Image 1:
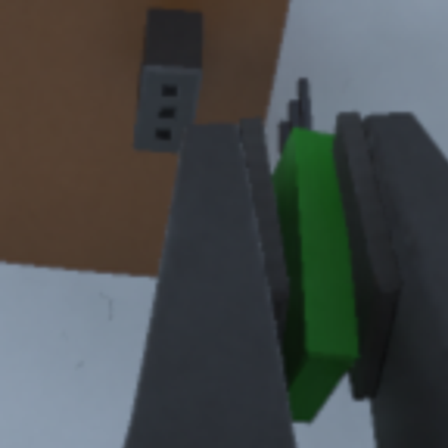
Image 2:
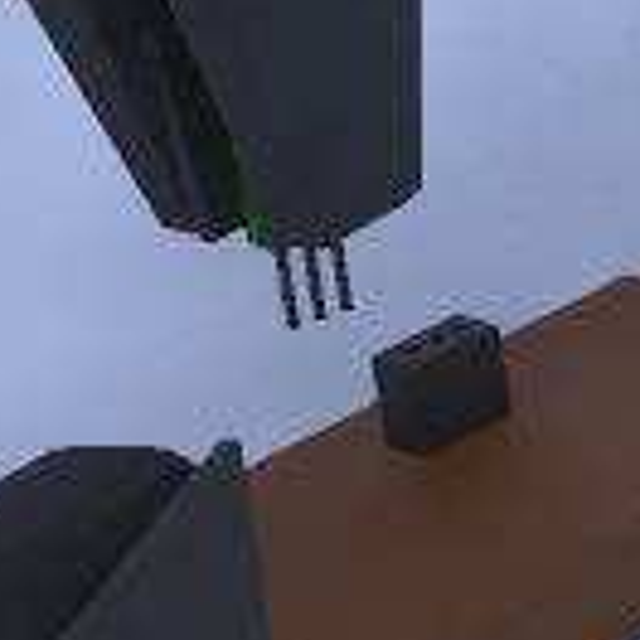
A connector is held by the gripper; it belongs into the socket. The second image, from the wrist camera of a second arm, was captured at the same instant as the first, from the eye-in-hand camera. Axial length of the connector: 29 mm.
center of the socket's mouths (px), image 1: (166, 114)
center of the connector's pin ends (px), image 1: (292, 102)
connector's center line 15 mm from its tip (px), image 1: (302, 237)
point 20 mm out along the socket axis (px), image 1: (156, 291)
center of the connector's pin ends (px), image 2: (320, 318)
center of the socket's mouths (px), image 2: (434, 338)
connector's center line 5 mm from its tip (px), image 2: (311, 263)
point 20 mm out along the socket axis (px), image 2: (393, 111)
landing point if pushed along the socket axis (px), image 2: (322, 326)
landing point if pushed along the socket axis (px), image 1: (292, 97)
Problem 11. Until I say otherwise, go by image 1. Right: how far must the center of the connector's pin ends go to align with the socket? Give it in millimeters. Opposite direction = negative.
-10.5
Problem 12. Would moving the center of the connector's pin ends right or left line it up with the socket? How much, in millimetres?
10.5 mm left
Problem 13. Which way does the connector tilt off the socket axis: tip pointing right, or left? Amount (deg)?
0 degrees
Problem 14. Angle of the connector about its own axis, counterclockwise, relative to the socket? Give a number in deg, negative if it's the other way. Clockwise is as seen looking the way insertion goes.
-9
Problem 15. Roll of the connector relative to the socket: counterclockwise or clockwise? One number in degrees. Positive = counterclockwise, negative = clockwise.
-9
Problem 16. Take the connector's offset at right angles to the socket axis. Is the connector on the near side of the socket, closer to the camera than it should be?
Yes
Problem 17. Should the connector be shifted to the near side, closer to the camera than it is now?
No
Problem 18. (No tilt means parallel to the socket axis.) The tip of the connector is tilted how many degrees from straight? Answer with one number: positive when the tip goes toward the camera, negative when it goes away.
+2°
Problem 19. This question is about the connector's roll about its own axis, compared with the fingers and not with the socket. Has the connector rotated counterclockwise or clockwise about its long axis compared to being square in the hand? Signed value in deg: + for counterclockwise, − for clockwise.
-14
